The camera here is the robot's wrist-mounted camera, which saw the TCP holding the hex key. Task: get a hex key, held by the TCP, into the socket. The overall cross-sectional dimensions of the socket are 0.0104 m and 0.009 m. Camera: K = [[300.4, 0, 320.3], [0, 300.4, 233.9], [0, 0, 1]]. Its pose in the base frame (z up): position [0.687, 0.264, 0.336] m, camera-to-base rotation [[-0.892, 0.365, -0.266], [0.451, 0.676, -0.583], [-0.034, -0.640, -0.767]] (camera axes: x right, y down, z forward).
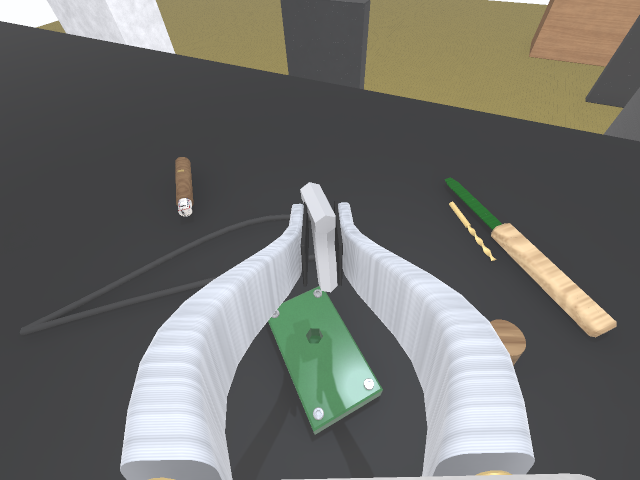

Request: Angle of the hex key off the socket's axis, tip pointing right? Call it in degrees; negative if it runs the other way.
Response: 1
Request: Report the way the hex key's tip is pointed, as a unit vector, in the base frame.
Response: [0.00, 0.07, -1.00]
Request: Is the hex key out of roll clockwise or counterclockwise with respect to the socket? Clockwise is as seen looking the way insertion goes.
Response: Clockwise
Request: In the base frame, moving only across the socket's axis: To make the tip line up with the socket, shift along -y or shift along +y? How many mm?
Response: +y, 3.2 mm
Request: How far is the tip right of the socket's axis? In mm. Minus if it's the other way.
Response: 9.3
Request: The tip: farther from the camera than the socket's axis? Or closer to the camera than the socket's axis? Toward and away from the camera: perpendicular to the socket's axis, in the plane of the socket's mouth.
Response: Farther
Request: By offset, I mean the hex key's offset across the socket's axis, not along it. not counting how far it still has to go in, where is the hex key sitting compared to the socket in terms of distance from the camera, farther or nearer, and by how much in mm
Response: farther, 7.3 mm
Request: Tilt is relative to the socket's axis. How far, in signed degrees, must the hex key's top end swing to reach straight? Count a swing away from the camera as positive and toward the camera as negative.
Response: -3°
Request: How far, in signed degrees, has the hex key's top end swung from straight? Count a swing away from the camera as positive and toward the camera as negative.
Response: +3°
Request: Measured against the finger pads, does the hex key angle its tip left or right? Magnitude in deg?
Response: Right, 3 degrees
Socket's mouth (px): (314, 335)
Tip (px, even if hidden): (327, 285)
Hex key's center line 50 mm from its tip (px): (321, 209)
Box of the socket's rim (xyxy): [306, 328, 322, 343]
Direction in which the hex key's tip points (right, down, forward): [0.06, 0.68, 0.73]
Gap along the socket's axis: 44.6 mm
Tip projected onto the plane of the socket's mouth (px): (329, 322)
